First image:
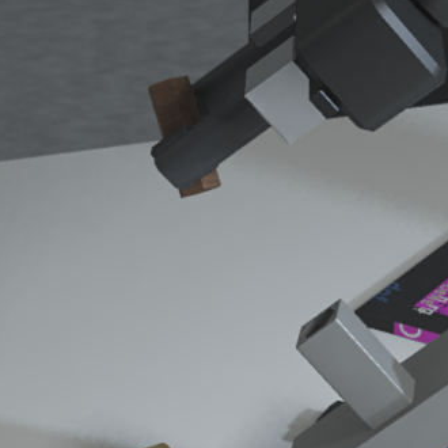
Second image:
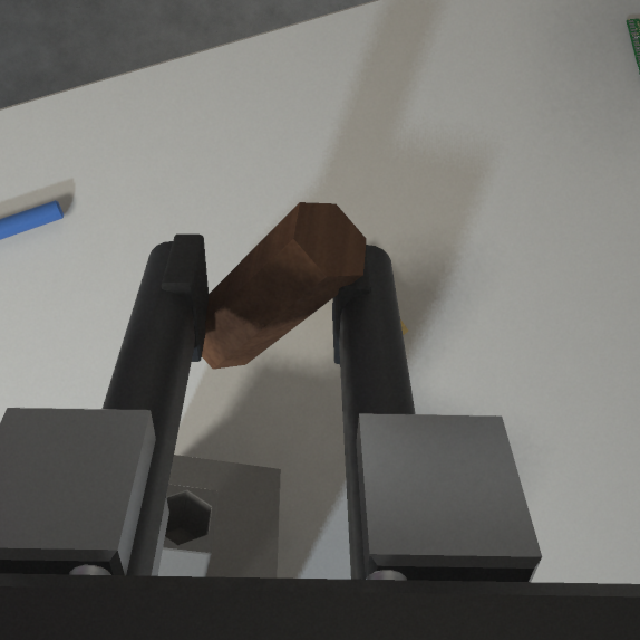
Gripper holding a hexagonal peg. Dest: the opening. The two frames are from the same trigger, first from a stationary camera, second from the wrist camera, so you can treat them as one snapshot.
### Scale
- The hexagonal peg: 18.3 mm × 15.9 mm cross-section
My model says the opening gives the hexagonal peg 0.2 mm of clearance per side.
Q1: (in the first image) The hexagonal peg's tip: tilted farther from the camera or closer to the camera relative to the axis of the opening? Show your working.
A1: If it were straight, the hexagonal peg would be seen about 80° from end-on
It's seen about 94° from end-on
Its tail end leans 94 - 80 = 14° farther from the camera, so its tip points closer to the camera
So: Closer

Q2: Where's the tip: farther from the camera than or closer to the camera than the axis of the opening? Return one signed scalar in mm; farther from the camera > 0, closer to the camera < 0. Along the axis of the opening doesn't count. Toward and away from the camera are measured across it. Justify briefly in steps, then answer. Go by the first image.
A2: The first image: tip at (201, 191), opening at (318, 322)
The second image: tip at (220, 336), opening at (182, 516)
Let g be the gap along the axis, d the offset away from the first image's camera, and s the offset to the right in the first image
s ≈ 0.6 mm
In the first image it looks 71.0 mm out along the axis: 0.96 g + 0.27 d = 71.0
In the second image it looks 1.9 mm across the axis (right is positive): 0.92 d + 0.39 s = 1.9
Solving: g = 73.4 mm, d = 1.8 mm
So: 1.8

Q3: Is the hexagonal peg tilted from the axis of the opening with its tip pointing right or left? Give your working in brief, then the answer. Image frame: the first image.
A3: Tip at (201, 191)
30 mm back along its center line: (179, 121)
If it were straight, that would be at (151, 136)
The difference has a component of 31.8 px right
At about 2.49 px/mm, that's 31.8 / 2.49 = 12.8 mm
Its tail end leans asin(12.8 / 30) = 25° that way, so its tip points left
So: Left

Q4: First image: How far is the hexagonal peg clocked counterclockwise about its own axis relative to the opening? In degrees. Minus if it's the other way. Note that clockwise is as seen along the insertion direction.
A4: 0
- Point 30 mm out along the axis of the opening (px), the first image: (270, 270)
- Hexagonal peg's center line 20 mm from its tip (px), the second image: (262, 299)
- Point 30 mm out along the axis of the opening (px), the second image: (193, 452)
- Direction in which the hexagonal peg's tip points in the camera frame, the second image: [-0.54, 0.44, 0.72]
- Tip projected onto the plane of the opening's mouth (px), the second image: (189, 517)
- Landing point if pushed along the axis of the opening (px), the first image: (318, 320)
